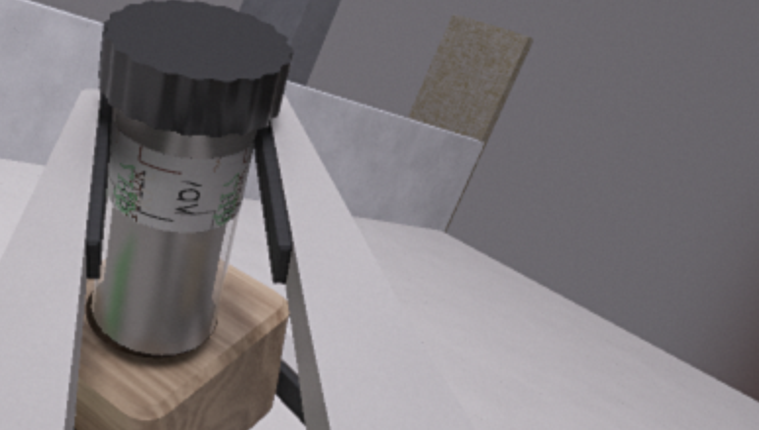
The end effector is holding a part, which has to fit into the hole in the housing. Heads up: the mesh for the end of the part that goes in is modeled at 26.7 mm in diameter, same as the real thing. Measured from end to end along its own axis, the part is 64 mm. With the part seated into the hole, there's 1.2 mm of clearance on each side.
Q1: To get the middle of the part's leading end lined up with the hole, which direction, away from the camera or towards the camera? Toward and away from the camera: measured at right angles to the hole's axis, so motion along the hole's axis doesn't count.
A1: away
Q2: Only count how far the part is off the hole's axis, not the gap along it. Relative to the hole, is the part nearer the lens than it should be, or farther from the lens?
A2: Nearer
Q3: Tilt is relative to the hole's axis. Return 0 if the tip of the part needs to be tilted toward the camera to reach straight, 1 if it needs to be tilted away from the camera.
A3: 0
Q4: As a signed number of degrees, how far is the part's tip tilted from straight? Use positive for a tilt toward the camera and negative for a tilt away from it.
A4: -2°
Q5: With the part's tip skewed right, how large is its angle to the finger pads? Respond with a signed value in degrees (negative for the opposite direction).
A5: -6
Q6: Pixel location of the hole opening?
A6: (151, 310)
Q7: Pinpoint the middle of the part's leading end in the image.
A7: (153, 311)
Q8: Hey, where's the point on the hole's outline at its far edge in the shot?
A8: (154, 269)
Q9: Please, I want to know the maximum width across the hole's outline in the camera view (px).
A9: 132
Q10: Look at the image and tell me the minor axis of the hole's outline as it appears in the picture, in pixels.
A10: 88
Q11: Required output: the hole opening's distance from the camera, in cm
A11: 18.9 cm
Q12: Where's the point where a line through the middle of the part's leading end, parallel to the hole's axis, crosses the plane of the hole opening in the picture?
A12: (152, 325)
